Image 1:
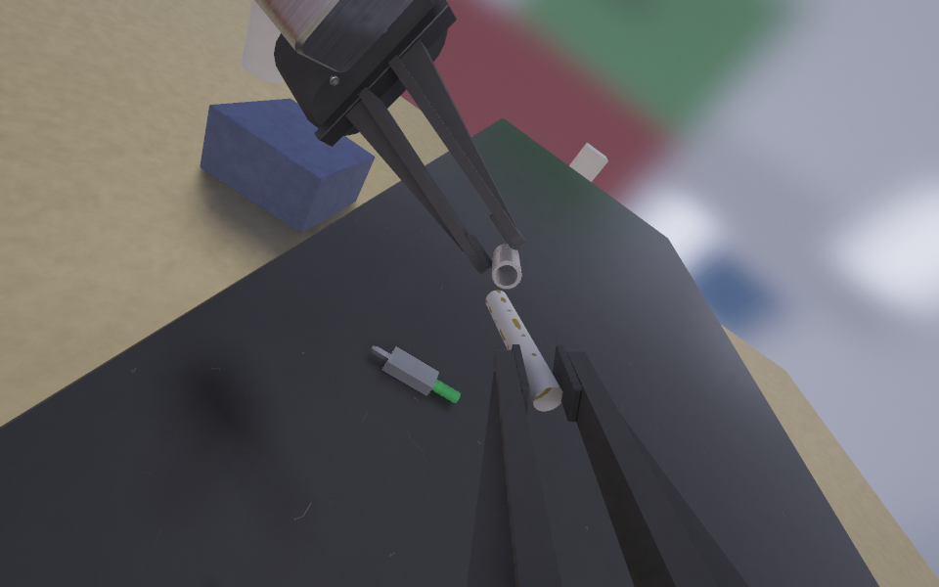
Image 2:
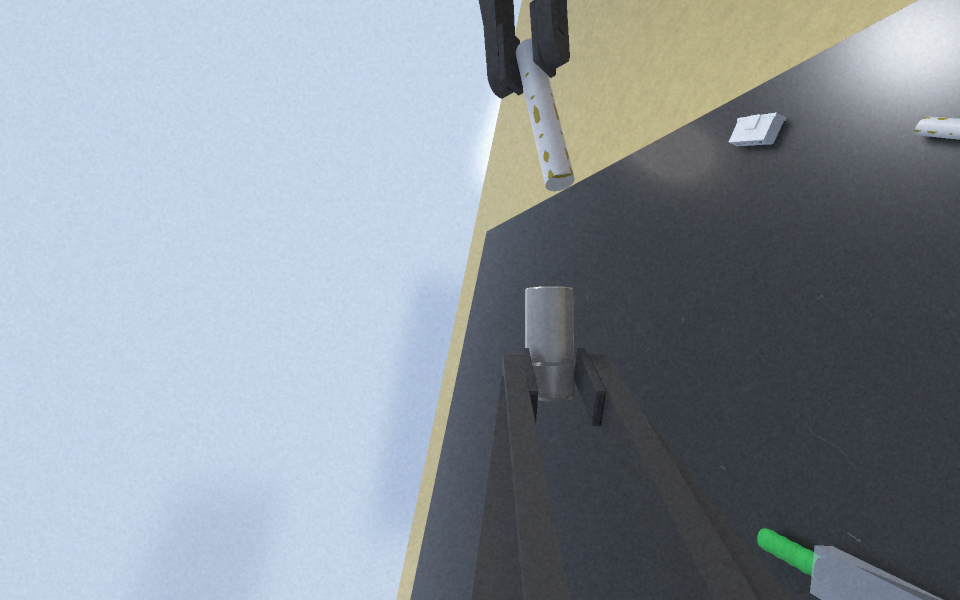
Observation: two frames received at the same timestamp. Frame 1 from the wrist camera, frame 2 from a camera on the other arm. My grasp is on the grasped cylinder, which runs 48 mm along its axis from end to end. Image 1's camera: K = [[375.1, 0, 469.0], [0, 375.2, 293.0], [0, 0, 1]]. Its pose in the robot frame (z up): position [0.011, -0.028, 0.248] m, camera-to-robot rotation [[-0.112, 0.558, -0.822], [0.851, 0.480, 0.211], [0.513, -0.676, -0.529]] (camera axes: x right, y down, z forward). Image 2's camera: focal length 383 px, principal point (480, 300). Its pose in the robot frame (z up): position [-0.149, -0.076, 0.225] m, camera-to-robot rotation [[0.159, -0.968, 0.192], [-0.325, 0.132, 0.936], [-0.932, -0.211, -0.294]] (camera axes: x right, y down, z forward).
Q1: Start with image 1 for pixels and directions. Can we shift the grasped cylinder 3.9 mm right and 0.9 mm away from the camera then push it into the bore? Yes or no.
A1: No. Swing the grasped cylinder's rear end 16° left and 8° towards the camera, pivoting on its leading end. Then make that move, and guide it straight in.
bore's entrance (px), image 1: (506, 275)
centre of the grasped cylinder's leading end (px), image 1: (496, 299)
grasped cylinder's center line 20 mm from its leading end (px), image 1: (513, 332)
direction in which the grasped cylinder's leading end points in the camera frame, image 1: [-0.20, -0.48, 0.85]
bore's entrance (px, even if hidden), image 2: (548, 288)
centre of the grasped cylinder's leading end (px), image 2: (559, 182)
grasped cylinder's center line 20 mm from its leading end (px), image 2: (545, 123)
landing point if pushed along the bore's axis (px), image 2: (561, 287)
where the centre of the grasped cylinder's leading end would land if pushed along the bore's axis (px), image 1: (497, 273)
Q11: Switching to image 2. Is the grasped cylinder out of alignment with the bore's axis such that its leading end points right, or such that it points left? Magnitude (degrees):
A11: 11° right
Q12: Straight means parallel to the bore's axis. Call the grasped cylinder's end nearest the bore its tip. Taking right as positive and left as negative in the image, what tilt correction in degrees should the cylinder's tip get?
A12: -11°
